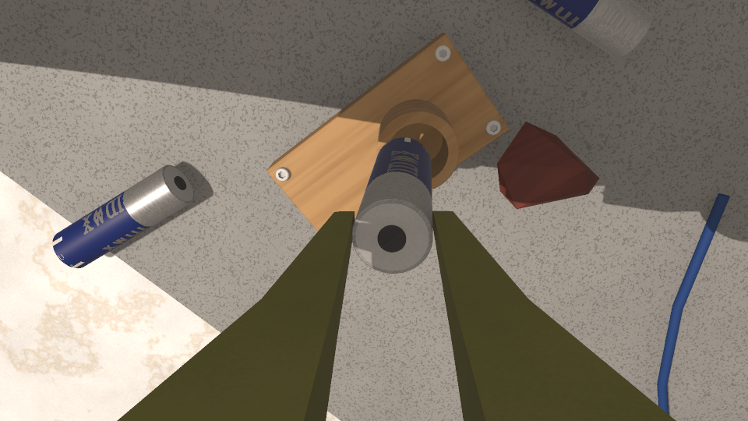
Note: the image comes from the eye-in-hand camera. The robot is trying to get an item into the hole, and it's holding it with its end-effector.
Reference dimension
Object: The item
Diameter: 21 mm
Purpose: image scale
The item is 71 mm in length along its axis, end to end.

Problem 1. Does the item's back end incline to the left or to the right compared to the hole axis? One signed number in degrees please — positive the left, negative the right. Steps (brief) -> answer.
Tip at (403,164)
50 mm back along its center line: (396,210)
If it were straight, that would be at (406,211)
The difference has a component of 10.4 px to the left
At about 3.42 px/mm, that's 10.4 / 3.42 = 3.0 mm
Its back end leans asin(3.0 / 50) = 3° that way, so its tip points to the right
=> 3

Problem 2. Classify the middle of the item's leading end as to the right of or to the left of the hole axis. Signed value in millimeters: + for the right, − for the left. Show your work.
Tip at (403,164), hole at (417,153)
Gap along the axis ≈ 6.7 mm
Pushed straight in, it lands at (403,159)
Its miss has a component of 15.4 px to the left
Scale that way ≈ 2.56 px/mm
Offset = 15.4 / 2.56 = 6.0 mm
=> -6.0

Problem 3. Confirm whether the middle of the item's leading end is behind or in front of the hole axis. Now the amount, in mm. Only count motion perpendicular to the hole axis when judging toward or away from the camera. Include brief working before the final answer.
Tip at (403,164), hole at (417,153)
Gap along the axis ≈ 6.7 mm
Pushed straight in, it lands at (403,159)
Its miss has a component of 4.4 px away from the viewer
Scale that way ≈ 2.47 px/mm
Offset = 4.4 / 2.47 = 1.8 mm
=> 1.8 mm behind

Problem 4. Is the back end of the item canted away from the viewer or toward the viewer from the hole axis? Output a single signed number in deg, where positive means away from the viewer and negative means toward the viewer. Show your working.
If it were straight, the item would be seen about 16° from end-on
It's seen about 16° from end-on
Its back end leans 16 - 16 = 0°
=> 0

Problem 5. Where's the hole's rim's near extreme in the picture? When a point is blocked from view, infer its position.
(414,123)

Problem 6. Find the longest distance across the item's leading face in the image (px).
55

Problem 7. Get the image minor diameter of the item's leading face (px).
53

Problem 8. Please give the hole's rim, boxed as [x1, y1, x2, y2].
[387, 123, 448, 182]

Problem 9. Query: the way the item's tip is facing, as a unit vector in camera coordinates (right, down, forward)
[0.09, -0.35, 0.93]
